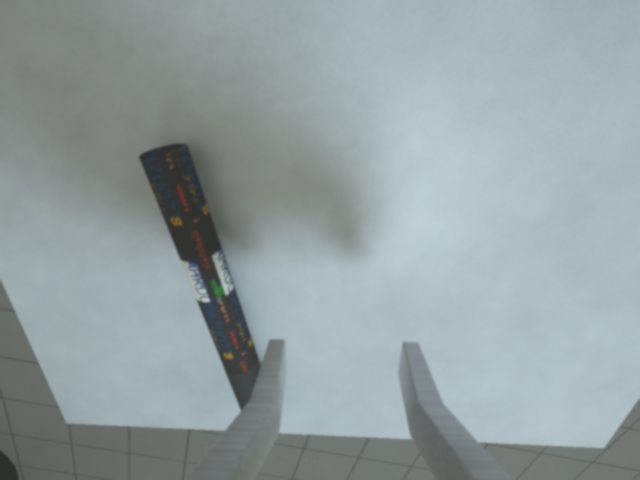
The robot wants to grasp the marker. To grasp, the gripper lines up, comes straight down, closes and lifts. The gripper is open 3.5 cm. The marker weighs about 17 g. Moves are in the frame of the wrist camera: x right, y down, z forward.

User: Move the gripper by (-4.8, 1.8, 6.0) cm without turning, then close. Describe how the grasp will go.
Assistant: It's held firmly, and lifts cleanly.

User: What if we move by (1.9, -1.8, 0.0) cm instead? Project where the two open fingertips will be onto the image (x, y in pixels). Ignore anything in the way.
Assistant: (346, 298) and (460, 301)

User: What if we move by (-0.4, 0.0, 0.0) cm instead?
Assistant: (273, 356) and (387, 358)
